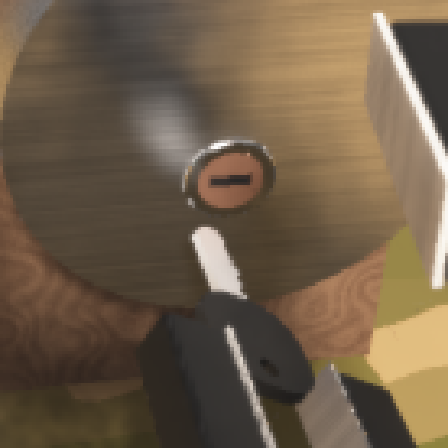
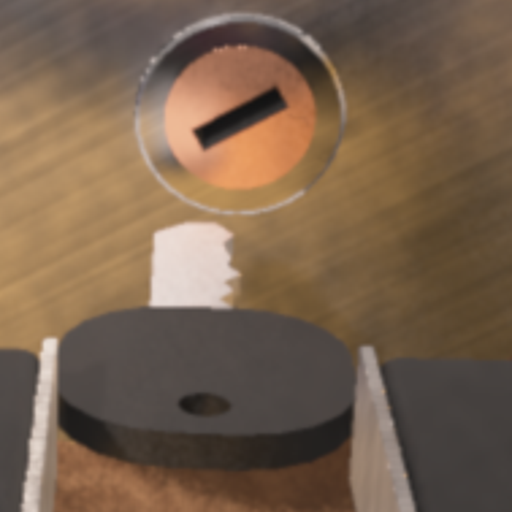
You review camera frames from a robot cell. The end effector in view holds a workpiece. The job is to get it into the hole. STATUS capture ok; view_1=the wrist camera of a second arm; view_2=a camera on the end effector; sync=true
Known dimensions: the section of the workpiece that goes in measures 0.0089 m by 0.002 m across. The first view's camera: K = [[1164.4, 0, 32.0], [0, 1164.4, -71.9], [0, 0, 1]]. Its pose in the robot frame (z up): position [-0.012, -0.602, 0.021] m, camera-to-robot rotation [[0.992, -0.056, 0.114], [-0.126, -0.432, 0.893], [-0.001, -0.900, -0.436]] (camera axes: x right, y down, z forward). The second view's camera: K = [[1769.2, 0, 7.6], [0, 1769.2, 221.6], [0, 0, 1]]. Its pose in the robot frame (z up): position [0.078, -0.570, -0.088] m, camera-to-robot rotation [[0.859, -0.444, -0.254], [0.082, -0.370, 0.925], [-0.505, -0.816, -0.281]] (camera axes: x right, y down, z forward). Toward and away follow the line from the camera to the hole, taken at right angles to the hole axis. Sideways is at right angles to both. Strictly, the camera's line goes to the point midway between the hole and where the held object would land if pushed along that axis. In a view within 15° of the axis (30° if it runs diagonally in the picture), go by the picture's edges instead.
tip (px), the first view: (207, 231)
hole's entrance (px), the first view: (230, 180)
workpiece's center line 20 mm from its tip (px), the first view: (233, 296)
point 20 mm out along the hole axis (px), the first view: (257, 241)
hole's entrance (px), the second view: (239, 118)
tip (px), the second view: (201, 232)
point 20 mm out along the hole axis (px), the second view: (248, 189)
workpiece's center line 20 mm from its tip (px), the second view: (202, 314)
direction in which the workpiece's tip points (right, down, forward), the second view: [0.10, -0.35, 0.93]
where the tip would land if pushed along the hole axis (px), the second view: (199, 197)
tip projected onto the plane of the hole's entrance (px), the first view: (196, 203)
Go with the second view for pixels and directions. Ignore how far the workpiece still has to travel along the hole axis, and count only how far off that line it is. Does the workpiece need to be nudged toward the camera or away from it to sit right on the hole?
Toward it
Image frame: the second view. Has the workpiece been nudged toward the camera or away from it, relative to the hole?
Away from it
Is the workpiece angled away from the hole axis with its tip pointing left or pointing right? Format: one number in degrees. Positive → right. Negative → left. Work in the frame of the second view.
1
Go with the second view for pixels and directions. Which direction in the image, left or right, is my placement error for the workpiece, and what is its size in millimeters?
Left, 4.6 mm
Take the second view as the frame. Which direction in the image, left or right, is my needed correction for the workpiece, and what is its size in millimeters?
Right, 4.6 mm
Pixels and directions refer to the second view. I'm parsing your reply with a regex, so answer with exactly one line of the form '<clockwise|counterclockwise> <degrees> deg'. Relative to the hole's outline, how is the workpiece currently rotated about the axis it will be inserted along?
clockwise 30 deg
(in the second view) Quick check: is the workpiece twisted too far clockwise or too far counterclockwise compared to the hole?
clockwise
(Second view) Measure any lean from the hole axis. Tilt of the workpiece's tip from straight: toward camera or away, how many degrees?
Away, 2°
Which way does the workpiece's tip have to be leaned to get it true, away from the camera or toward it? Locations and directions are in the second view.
Toward
